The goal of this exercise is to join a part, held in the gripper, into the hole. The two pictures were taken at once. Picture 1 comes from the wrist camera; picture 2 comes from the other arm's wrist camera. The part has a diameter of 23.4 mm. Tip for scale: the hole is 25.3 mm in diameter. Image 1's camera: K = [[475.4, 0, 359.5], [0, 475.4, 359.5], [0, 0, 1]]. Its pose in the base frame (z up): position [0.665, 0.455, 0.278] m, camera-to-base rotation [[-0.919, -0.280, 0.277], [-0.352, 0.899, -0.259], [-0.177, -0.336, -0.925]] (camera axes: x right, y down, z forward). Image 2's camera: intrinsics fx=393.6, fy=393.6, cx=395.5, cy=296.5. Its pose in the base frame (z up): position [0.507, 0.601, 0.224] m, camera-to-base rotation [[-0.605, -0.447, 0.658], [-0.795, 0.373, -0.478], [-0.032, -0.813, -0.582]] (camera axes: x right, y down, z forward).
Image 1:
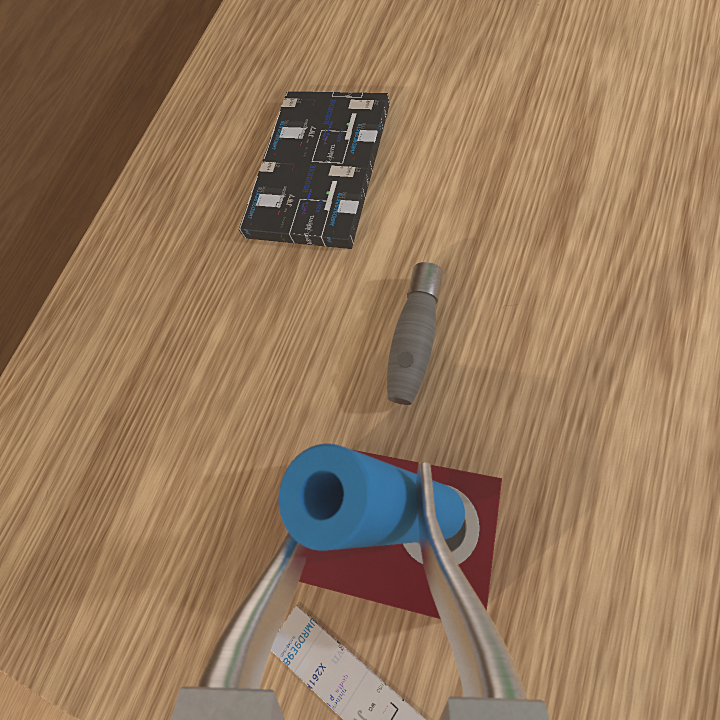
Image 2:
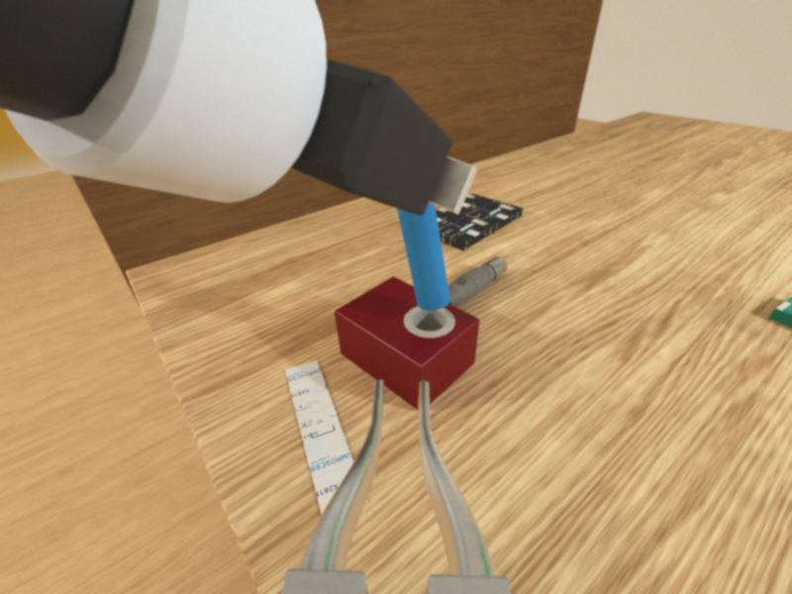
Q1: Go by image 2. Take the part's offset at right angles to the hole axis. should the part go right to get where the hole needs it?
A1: no
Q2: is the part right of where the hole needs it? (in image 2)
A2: yes
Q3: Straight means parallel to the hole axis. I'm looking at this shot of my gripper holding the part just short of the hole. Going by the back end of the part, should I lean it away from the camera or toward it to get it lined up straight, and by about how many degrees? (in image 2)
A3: Toward the camera, 5.0°
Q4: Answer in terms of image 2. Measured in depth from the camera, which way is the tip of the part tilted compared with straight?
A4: Toward the camera
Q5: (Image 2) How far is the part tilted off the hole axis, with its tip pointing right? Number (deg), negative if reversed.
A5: +10.6
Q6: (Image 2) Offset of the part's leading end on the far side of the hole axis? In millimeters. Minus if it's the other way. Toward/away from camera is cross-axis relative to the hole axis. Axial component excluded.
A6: +4.5
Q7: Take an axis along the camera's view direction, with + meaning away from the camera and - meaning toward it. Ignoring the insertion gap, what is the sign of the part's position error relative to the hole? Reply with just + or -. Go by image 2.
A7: +
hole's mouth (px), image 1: [438, 524]
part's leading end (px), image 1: [437, 511]
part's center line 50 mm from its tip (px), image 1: [404, 506]
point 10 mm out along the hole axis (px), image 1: [437, 524]
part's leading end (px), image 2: [433, 301]
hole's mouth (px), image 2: [429, 319]
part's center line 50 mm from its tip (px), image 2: [421, 236]
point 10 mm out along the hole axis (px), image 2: [429, 308]
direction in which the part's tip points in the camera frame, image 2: [0.21, 0.85, 0.48]
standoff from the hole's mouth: 13.0 mm
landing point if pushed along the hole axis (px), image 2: [433, 316]
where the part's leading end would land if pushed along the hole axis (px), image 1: [438, 512]
